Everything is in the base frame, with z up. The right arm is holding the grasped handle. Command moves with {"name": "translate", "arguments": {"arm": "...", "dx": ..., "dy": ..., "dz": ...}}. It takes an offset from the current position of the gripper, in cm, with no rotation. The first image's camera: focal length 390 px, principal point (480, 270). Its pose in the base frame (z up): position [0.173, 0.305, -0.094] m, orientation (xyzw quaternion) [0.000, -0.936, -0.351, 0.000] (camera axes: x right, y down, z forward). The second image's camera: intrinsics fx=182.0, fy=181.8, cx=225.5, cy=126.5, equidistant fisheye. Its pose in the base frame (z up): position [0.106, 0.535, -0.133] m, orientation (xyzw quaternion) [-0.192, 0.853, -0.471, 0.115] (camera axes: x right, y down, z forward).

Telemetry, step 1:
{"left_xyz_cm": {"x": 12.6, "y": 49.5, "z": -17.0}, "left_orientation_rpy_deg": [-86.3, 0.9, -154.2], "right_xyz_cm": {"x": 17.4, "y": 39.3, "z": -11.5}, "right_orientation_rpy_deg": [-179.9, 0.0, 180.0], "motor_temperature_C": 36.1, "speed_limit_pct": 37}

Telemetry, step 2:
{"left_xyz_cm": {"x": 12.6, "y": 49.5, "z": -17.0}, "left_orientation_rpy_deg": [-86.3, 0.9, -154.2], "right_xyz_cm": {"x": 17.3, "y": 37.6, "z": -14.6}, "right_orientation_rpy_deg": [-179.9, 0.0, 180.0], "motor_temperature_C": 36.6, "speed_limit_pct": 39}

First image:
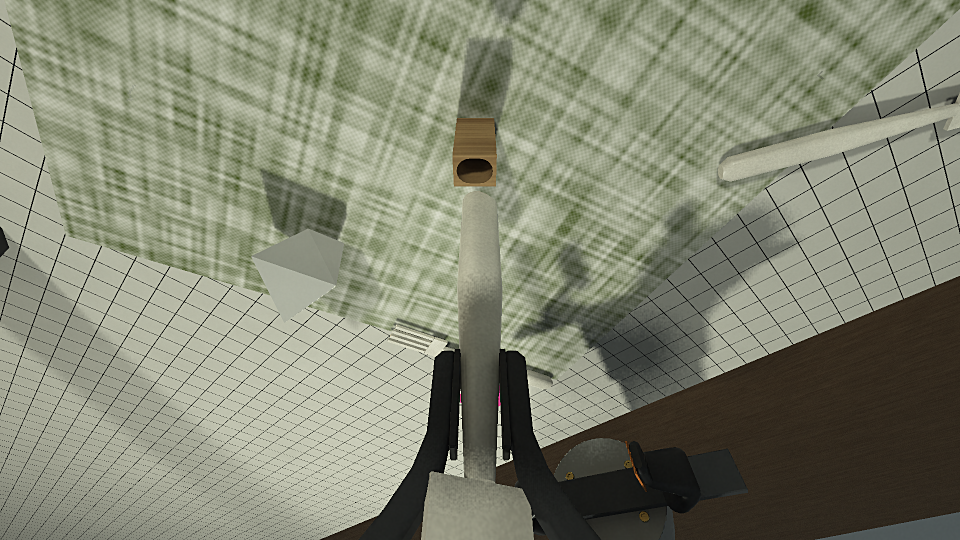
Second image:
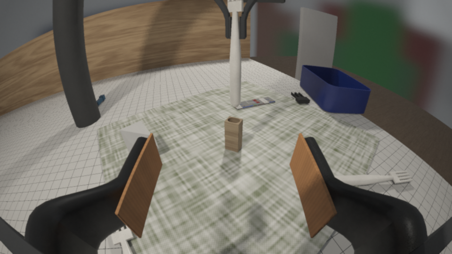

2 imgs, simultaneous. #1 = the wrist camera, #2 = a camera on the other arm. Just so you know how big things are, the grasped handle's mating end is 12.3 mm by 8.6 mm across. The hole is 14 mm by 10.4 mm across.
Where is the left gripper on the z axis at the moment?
-17.0
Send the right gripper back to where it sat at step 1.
{"name": "translate", "arguments": {"arm": "right", "dx": 0.1, "dy": 1.7, "dz": 3.1}}
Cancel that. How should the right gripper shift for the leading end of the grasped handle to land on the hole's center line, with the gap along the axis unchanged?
{"name": "translate", "arguments": {"arm": "right", "dx": 0.2, "dy": -0.1, "dz": 0.0}}
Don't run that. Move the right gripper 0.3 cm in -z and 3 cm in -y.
{"name": "translate", "arguments": {"arm": "right", "dx": 0.0, "dy": -3.0, "dz": -0.3}}
